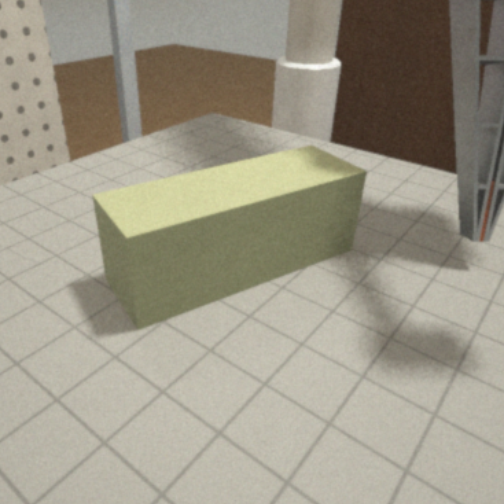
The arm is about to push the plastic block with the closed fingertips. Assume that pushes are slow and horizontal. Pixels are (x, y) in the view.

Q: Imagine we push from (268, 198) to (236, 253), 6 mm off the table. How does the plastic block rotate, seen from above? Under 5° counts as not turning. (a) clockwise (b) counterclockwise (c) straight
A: a
